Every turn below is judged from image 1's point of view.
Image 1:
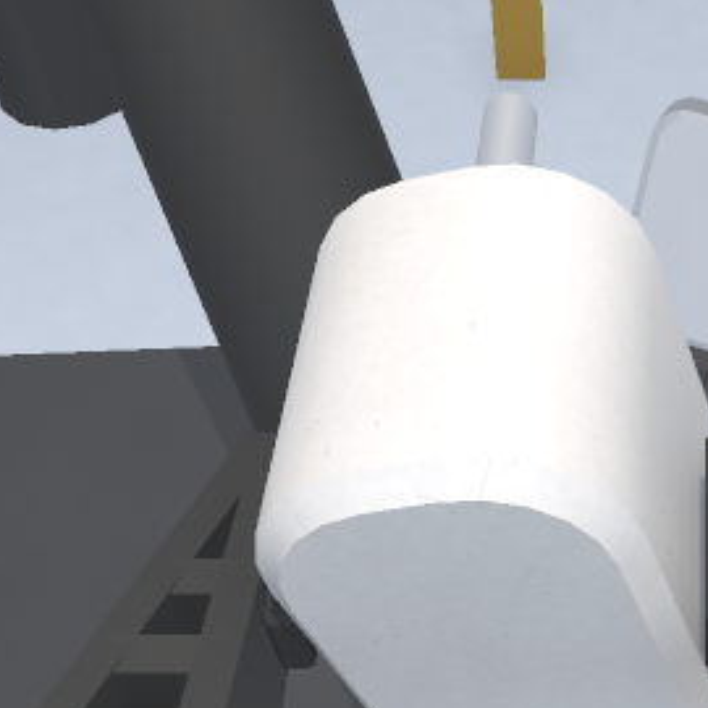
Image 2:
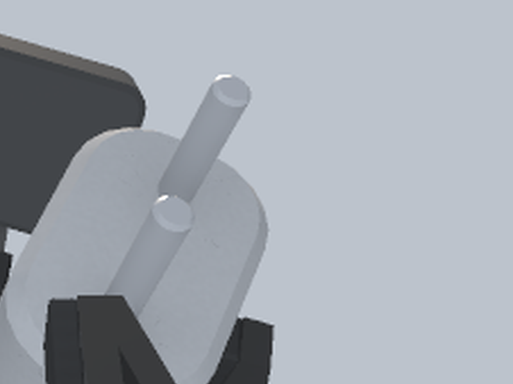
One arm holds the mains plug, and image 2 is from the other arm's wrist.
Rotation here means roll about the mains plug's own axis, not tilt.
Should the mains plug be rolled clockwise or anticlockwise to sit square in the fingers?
Clockwise
